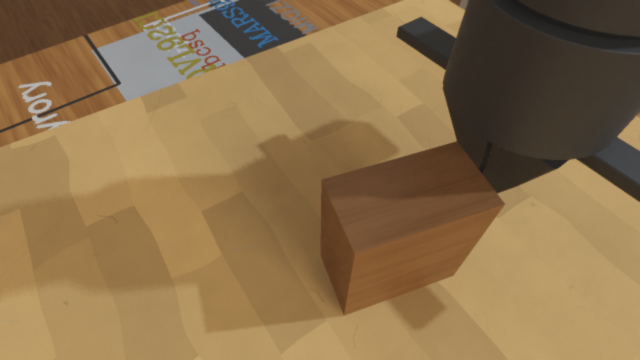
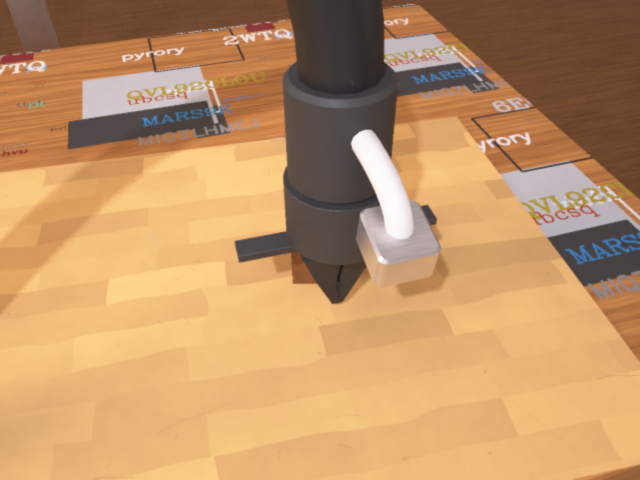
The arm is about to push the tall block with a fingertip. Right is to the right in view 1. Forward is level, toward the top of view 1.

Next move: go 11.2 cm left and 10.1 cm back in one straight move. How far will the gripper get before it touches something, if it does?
About 1.3 cm
